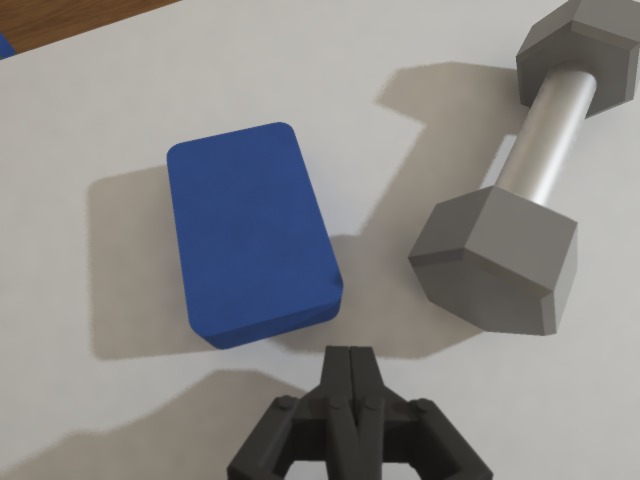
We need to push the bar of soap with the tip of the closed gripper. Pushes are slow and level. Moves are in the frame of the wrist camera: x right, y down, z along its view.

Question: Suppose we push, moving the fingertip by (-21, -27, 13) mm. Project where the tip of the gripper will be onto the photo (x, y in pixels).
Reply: (295, 289)

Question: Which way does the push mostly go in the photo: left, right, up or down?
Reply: up

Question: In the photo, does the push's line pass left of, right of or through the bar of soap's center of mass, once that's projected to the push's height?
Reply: Through it

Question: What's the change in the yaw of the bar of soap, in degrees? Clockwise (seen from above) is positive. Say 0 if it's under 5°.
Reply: 0
